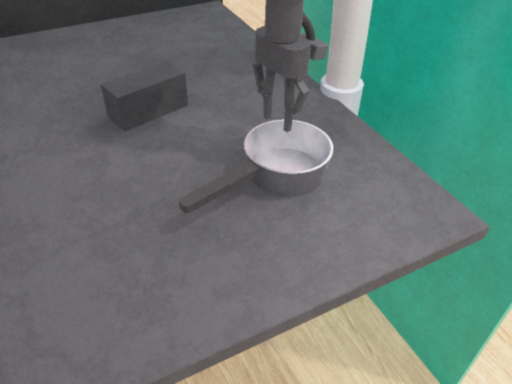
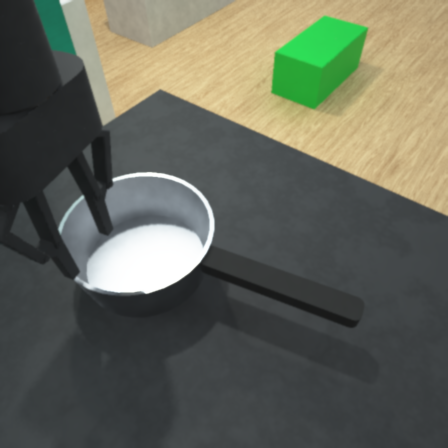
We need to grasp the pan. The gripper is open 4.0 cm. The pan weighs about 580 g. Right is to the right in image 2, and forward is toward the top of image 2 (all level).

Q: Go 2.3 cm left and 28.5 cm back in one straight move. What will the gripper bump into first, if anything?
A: The block
